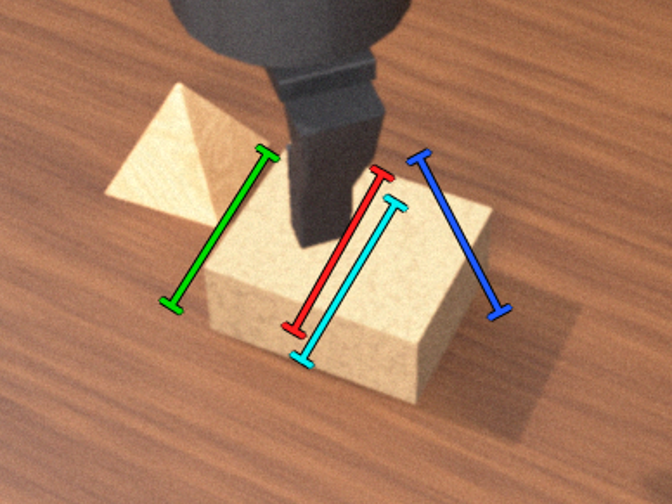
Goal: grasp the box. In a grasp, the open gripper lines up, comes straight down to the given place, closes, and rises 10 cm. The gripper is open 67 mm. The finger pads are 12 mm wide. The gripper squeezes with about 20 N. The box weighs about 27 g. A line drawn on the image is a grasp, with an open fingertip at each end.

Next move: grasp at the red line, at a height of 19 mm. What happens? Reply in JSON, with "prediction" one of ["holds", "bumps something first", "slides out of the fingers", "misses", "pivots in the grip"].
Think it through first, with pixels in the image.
Open fingertips: (293, 330) and (382, 173)
Way in: clear.
The fingers overlap it by 9 mm from their tips.
Width at the pads: 55 mm
Once gripped, the pads press on it head-on.
Weight: about 27 g
Center of mass: (351, 269), 5 mm horizontally from the middle of where it's gripped
The pads can hold that.
Answer: {"prediction": "holds"}
